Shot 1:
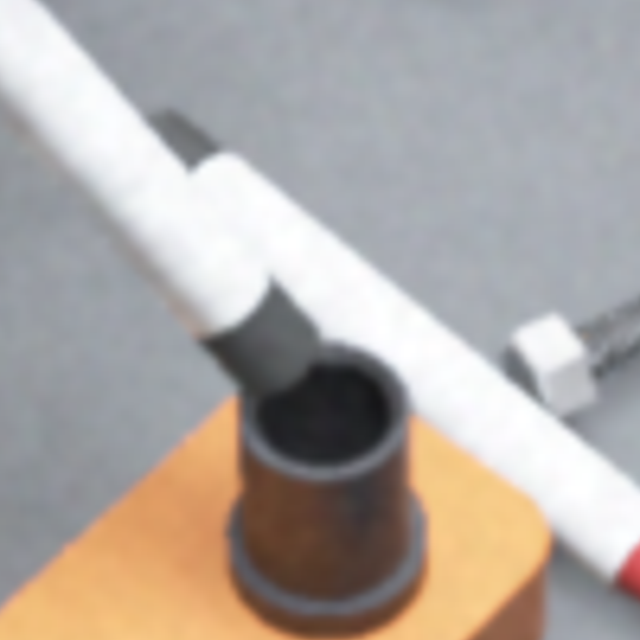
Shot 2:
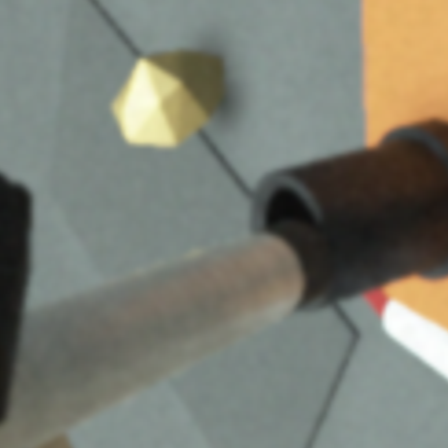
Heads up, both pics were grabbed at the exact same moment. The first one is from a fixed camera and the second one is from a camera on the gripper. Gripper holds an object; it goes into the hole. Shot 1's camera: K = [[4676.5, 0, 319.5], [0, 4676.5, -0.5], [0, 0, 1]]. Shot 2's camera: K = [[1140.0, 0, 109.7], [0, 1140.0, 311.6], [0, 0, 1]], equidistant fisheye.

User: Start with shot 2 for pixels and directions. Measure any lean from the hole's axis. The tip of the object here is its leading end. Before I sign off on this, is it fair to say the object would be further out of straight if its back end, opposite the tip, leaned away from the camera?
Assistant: No

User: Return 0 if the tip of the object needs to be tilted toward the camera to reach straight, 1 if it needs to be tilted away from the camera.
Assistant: 0

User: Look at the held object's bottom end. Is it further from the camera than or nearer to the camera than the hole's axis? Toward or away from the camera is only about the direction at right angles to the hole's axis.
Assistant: nearer

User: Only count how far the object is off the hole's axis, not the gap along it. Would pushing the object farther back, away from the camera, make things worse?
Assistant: No

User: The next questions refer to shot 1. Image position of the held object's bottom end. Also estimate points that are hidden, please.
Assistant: (284, 363)

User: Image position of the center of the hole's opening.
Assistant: (324, 406)

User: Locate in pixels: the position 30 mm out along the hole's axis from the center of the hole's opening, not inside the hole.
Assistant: (319, 249)

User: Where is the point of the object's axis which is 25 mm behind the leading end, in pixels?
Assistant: (166, 229)

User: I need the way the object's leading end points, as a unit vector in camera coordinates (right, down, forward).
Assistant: [0.56, 0.67, 0.48]

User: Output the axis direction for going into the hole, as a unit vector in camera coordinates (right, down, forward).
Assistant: [0.02, 0.68, 0.74]

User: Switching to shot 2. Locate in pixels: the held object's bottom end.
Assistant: (295, 262)

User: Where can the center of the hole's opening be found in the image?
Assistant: (287, 242)

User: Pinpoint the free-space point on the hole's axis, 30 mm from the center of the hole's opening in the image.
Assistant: (107, 296)

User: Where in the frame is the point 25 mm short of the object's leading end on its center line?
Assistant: (219, 295)

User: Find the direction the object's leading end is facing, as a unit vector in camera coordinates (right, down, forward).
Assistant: [0.52, -0.20, 0.83]

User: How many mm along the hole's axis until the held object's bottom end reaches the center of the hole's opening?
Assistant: 3.1 mm

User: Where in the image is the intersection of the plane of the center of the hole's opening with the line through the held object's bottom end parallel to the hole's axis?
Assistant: (313, 257)

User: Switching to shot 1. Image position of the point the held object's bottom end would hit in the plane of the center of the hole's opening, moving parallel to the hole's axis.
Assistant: (284, 378)
